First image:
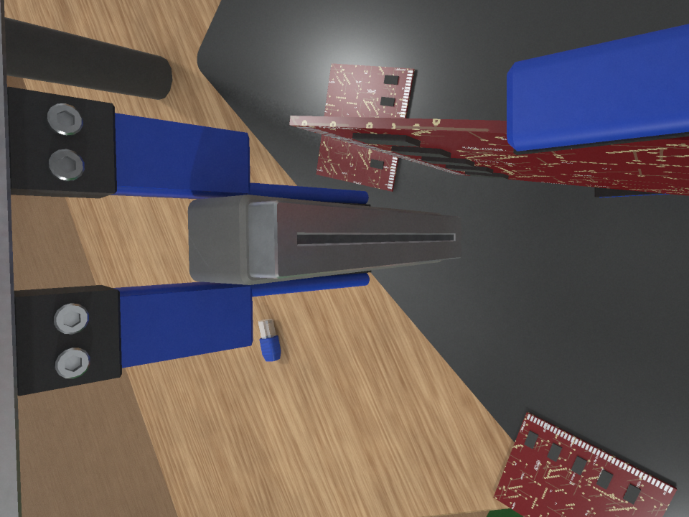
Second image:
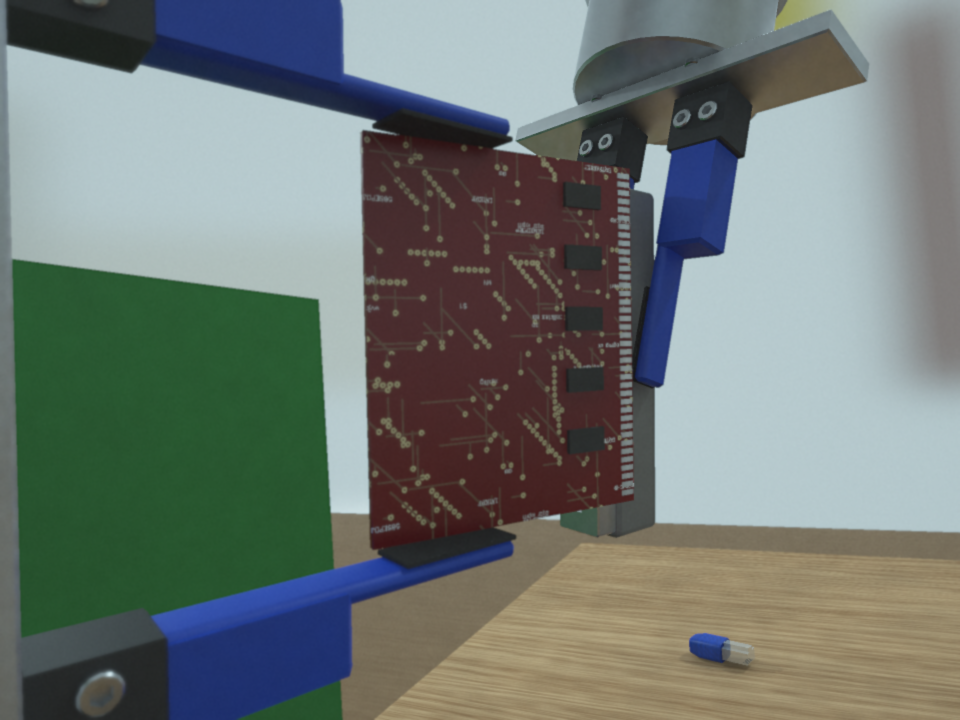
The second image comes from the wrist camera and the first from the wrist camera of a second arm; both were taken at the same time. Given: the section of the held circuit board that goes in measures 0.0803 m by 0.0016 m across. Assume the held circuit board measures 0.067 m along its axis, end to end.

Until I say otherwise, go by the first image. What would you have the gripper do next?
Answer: Tilt the held circuit board's tail end 10° up in the image, pivoting on its leading end. Shift the held circuit board 21.2 mm down in the image and 5.1 mm farther from the camera. Then push it straight in.
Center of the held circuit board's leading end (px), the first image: (397, 153)
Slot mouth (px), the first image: (397, 238)
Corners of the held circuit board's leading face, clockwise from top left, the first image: (296, 117), (454, 168), (453, 173), (295, 127)
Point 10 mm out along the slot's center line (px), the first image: (433, 237)
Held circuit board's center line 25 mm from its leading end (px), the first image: (499, 160)
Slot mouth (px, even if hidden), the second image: (576, 362)
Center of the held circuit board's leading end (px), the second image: (630, 335)
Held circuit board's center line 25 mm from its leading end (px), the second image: (546, 337)
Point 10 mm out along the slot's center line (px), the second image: (551, 363)
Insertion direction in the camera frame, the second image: [0.77, -0.02, 0.64]
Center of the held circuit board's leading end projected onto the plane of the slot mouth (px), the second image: (639, 335)
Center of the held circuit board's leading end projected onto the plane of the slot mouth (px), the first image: (383, 155)
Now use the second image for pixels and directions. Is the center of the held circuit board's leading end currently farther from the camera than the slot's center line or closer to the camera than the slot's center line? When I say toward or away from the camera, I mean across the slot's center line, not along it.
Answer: Closer
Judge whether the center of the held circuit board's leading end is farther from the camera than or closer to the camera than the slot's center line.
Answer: Closer
